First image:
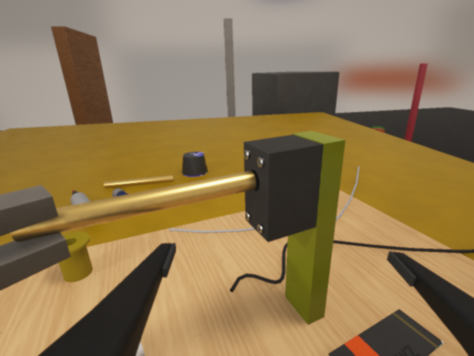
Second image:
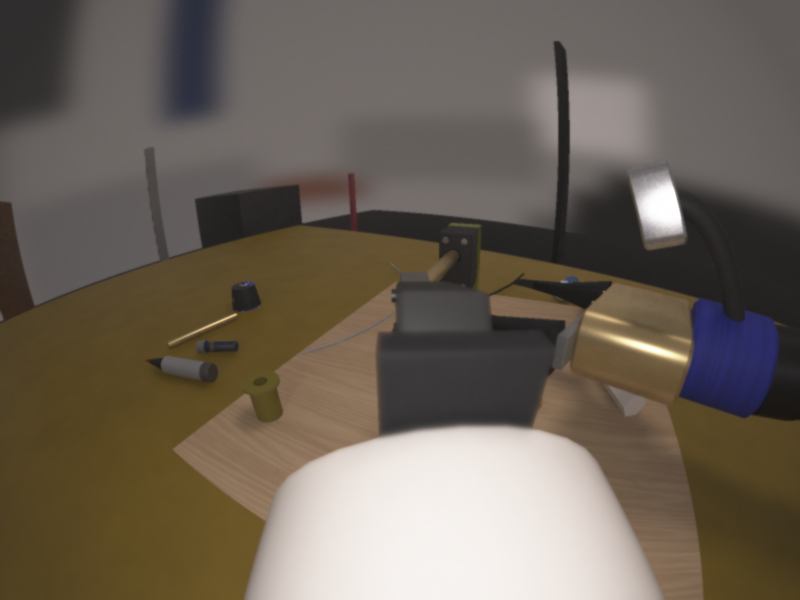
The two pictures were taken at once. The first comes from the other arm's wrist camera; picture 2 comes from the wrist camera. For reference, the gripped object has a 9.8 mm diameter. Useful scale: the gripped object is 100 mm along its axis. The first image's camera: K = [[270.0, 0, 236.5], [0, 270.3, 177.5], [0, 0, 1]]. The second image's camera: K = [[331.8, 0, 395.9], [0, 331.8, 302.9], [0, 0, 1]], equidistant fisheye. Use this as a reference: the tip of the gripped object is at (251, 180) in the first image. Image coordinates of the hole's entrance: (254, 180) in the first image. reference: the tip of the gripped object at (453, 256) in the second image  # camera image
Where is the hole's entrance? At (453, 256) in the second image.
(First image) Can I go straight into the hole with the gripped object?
Yes. It's lined up and straight, so push it straight in.
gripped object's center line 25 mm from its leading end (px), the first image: (204, 190)
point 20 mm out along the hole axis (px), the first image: (217, 188)
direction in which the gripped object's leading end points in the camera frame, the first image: [0.91, -0.18, 0.36]
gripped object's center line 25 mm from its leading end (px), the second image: (444, 265)
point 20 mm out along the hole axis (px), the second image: (447, 262)
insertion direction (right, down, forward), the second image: [0.38, -0.37, 0.85]
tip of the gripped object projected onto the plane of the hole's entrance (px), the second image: (453, 255)
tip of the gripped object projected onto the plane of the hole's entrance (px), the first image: (254, 179)
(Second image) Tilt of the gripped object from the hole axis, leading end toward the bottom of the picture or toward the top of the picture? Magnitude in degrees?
0°
